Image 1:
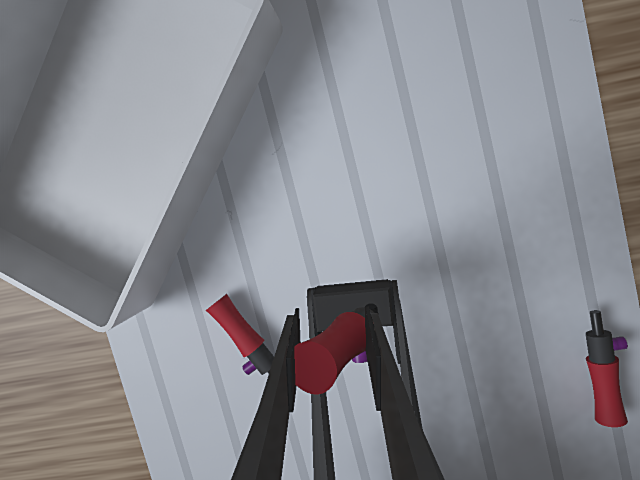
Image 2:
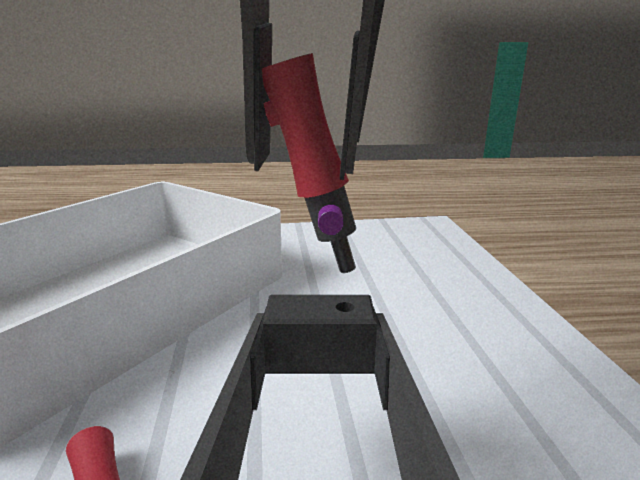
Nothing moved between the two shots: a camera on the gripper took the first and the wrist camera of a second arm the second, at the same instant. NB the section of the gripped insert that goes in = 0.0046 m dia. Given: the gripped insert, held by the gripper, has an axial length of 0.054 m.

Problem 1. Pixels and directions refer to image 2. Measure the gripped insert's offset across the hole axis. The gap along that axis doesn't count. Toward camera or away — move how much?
1.1 mm toward the camera.
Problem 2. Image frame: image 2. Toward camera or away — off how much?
1.1 mm away from the camera.
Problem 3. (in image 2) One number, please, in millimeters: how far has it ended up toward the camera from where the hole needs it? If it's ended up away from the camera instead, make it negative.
-1.1 mm
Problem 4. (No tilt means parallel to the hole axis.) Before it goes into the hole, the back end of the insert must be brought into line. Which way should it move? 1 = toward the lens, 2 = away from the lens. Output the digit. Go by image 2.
1
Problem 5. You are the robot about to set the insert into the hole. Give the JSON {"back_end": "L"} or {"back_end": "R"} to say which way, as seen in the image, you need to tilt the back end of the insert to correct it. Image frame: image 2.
{"back_end": "R"}
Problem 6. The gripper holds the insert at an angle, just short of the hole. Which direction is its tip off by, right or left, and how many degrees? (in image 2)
Right, 17 degrees
